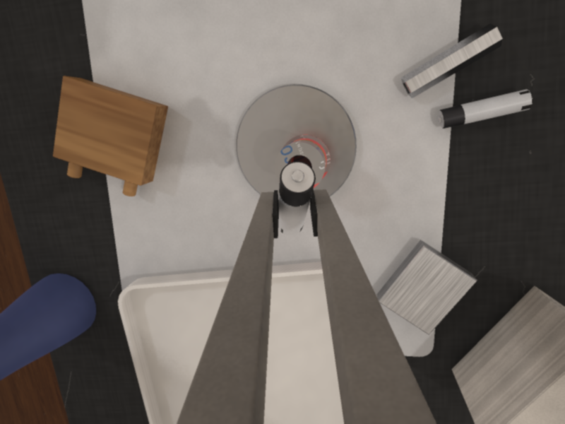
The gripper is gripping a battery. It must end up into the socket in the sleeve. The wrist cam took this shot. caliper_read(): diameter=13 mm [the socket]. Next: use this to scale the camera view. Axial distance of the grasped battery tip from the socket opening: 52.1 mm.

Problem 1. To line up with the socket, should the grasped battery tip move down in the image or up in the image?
Up

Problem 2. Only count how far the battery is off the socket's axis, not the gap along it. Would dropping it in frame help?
No

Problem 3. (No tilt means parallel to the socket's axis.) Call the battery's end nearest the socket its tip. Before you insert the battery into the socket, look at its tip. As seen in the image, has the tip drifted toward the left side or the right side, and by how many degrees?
The left side, 9 degrees

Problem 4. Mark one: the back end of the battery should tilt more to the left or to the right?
left

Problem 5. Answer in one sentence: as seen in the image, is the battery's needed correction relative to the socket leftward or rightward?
Its needed correction is leftward.

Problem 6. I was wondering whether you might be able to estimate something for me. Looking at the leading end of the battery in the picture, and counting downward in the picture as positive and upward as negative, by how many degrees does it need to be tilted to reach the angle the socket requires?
-34°
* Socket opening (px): [299, 167]
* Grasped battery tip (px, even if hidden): [290, 223]
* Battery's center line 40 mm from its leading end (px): [296, 182]
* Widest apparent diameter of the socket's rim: 25 px
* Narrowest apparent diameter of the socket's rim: 25 px
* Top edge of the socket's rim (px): [299, 154]
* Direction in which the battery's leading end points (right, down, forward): [-0.03, 0.32, 0.95]
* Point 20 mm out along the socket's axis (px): [295, 173]
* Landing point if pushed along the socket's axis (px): [302, 196]
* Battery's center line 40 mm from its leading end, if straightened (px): [273, 258]
